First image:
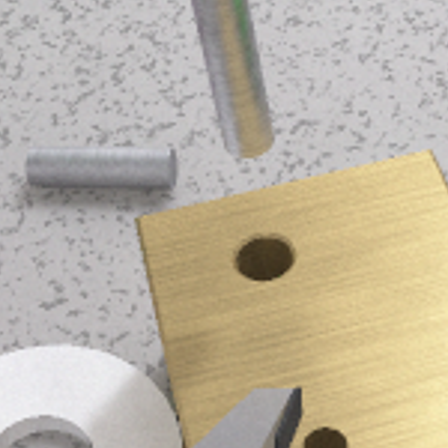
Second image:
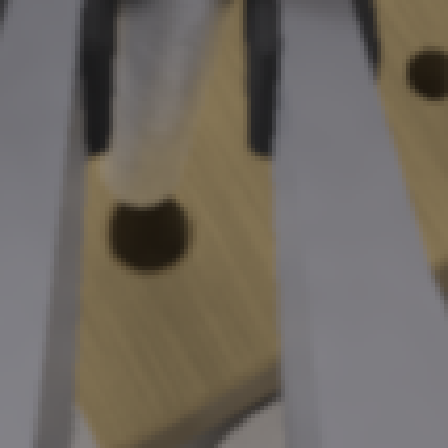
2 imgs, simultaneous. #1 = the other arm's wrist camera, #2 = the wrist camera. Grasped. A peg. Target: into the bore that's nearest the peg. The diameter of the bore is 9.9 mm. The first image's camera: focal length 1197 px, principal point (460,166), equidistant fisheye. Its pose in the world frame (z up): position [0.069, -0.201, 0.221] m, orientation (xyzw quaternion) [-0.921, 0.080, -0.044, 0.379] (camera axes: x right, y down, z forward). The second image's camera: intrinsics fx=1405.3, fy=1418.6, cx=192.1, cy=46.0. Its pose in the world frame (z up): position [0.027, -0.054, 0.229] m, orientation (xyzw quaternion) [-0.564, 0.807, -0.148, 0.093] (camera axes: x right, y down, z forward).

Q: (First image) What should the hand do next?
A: Tilt the peg's rear end 3° right and 3° farther from the camera, pivoting on its bottom. Then guide it straight in.
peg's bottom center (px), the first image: (249,139)
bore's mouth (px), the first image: (264,256)
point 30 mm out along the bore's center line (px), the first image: (245,129)
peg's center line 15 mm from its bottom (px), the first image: (234,70)
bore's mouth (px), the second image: (149,229)
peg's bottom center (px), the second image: (141,166)
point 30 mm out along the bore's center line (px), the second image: (146,161)
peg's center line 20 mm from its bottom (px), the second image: (152,111)
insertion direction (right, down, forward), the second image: [-0.02, 0.34, 0.94]
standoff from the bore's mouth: 27 mm
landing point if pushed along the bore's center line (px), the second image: (145,228)
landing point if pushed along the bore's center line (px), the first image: (265,254)
